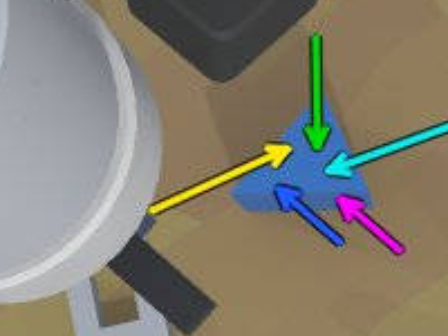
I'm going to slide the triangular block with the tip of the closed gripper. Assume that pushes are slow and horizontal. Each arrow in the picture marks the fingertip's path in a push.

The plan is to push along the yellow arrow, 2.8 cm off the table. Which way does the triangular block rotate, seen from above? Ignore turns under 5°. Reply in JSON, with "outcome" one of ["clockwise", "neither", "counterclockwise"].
{"outcome": "neither"}
